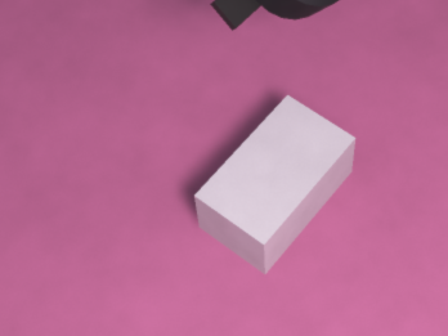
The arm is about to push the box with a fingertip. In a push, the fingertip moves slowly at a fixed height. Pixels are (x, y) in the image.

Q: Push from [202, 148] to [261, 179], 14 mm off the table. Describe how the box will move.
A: It slides along with almost no turn.
